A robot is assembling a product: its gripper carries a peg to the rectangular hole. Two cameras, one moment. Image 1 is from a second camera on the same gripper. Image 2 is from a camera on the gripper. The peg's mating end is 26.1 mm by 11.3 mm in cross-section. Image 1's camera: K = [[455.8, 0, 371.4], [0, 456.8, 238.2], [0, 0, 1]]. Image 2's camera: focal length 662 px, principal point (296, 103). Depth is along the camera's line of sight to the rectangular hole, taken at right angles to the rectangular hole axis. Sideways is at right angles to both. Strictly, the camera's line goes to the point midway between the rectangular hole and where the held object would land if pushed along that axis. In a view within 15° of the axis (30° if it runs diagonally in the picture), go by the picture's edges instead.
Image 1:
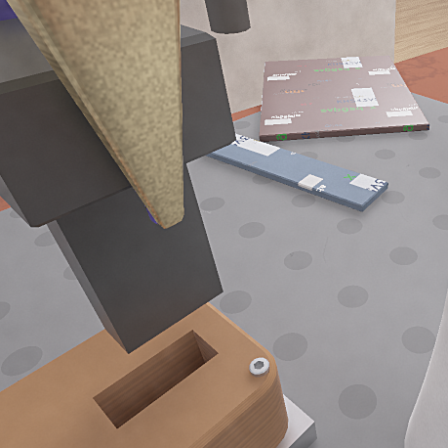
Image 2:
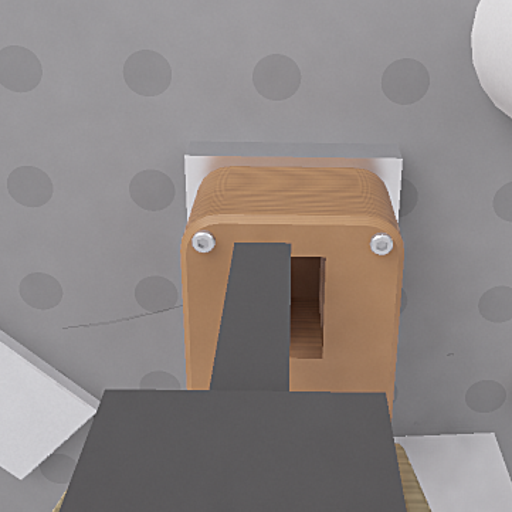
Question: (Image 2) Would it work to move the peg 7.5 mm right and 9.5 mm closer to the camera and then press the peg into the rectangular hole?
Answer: No. That move goes the wrong way. Shift the peg 7.5 mm right and 9.5 mm farther from the camera. Then push it straight in.
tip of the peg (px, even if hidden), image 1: (167, 311)
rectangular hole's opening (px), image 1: (158, 374)
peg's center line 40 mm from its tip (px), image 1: (111, 175)
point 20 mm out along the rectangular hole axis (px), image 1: (131, 320)
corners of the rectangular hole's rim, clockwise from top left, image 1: (92, 397), (192, 329), (218, 353), (117, 429)
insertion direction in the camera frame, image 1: [0.00, 0.78, 0.63]
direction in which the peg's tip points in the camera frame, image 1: [0.00, 0.78, 0.63]
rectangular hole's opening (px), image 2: (297, 309)
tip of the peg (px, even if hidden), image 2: (263, 296)
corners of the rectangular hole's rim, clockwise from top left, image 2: (270, 256), (325, 257), (322, 358), (270, 358)
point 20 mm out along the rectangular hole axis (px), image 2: (297, 371)
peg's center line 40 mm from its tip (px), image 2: (250, 457)
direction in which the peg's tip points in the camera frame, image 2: [0.00, -0.32, 0.95]
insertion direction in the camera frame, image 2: [0.00, -0.32, 0.95]
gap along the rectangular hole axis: 9.4 mm
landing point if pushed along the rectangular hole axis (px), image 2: (265, 271)
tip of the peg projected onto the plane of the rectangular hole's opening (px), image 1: (177, 335)
